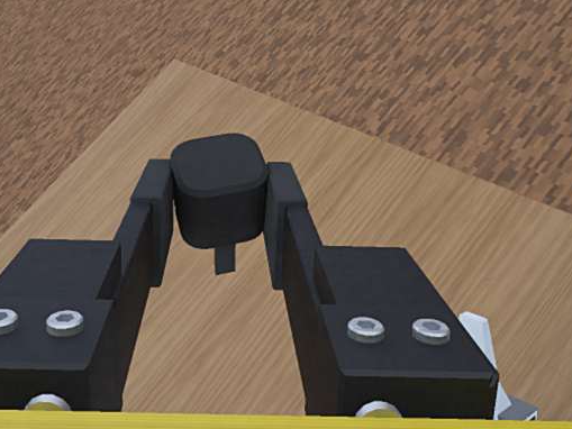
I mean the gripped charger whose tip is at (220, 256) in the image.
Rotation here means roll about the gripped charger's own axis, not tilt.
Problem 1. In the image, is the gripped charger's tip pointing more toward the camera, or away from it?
away
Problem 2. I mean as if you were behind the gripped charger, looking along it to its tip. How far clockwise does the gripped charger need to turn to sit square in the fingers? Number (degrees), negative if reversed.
15
